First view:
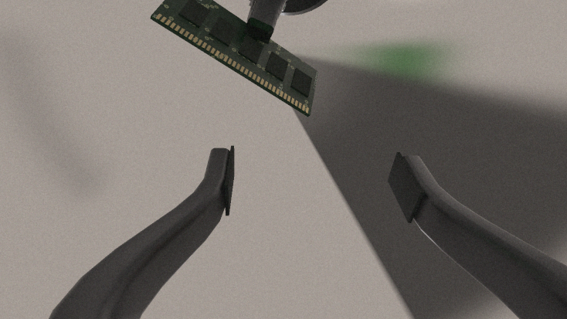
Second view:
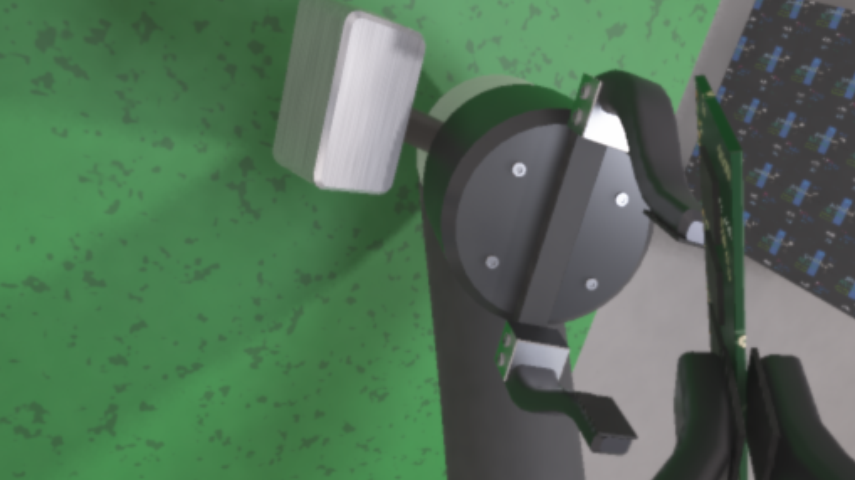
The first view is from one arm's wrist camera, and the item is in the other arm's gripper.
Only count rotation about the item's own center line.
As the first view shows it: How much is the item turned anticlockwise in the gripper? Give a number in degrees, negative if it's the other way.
-9

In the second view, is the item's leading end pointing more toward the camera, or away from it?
away

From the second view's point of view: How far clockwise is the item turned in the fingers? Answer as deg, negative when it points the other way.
-9

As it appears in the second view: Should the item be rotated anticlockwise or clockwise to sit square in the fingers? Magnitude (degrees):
clockwise, 9°

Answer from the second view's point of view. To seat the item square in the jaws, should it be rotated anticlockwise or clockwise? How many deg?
clockwise, 9°
